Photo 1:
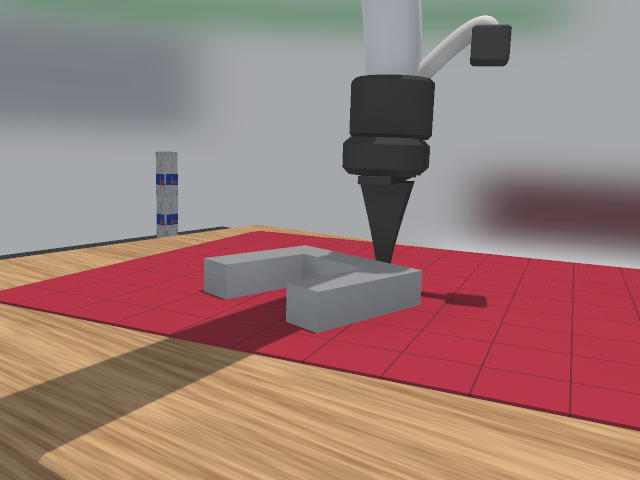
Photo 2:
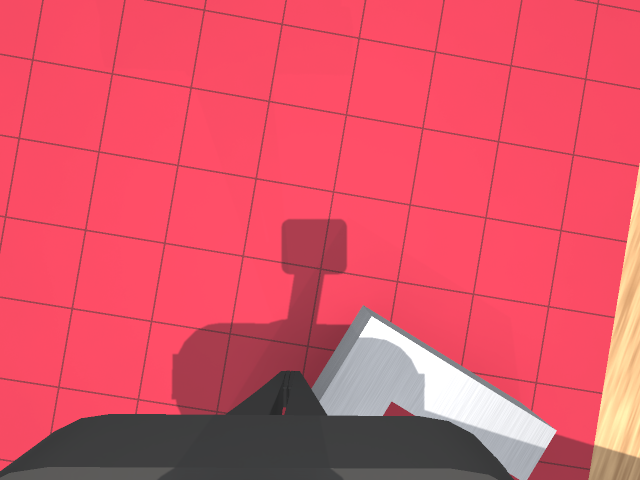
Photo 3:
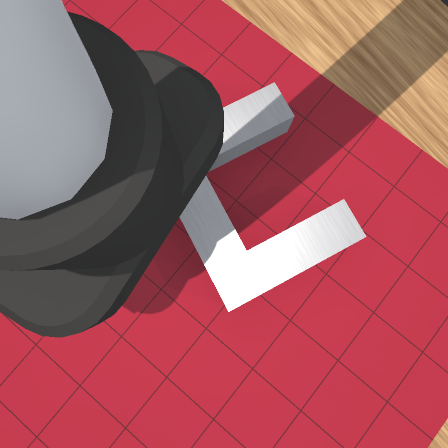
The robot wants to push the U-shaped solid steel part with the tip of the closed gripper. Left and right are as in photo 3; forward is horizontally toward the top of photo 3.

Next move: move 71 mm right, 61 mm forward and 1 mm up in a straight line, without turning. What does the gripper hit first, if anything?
The U-shaped solid steel part
